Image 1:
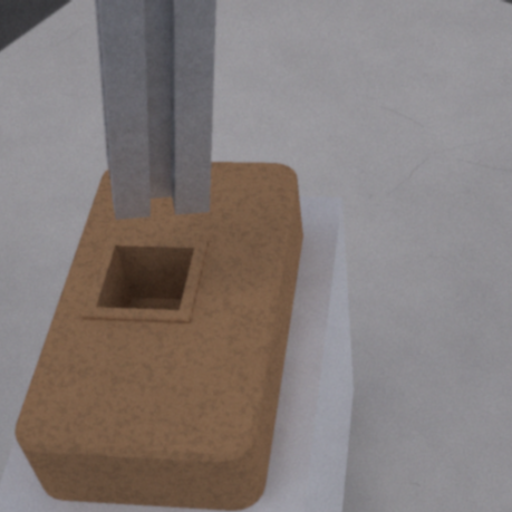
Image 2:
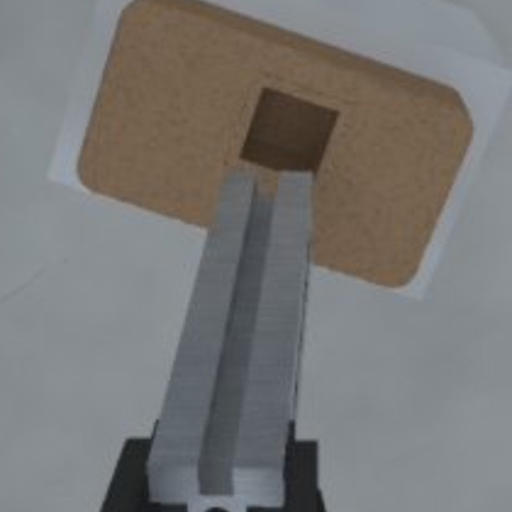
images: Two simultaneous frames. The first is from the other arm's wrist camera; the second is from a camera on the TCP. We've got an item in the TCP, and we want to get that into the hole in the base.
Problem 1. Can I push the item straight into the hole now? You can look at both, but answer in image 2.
Not yet. Swing the item's tail end 10° nearer to the camera, pivoting on its tip. Turn it 19° clockwise, as seen from its tail end. Move the item 2 mm to the right and 9 mm nearer to the camera. Then guide it straight in.
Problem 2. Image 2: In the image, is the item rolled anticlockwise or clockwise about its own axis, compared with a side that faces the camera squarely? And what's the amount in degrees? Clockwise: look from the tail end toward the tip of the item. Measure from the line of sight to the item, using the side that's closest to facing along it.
Anticlockwise, 9°
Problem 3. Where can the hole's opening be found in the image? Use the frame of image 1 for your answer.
(146, 276)
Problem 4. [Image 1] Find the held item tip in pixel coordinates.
(157, 184)
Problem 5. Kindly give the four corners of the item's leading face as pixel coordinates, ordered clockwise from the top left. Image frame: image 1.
(106, 157), (195, 151), (209, 211), (115, 219)
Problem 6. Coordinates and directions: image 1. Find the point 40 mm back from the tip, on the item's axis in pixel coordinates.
(153, 23)
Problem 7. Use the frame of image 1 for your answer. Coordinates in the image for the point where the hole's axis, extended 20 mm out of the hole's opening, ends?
(128, 217)
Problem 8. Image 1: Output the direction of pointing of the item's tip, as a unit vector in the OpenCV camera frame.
[-0.10, 0.63, 0.77]
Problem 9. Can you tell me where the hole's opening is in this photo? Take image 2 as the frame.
(288, 135)
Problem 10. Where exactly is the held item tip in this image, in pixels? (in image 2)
(269, 209)
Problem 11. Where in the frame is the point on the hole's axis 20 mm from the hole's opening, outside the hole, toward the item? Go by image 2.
(285, 160)
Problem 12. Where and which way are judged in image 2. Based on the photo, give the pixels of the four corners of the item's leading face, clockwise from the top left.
(224, 169), (312, 171), (312, 246), (227, 244)
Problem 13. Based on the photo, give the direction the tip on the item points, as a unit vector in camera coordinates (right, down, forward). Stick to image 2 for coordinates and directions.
[0.04, -0.46, 0.89]
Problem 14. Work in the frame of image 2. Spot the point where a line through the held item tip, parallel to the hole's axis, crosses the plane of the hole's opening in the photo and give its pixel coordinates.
(276, 165)
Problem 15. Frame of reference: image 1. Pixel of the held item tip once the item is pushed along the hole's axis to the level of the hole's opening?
(181, 279)
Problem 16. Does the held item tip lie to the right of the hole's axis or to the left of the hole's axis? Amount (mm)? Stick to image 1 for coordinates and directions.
Right, 8 mm
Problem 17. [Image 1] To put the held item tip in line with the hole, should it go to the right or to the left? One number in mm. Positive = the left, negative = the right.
+8
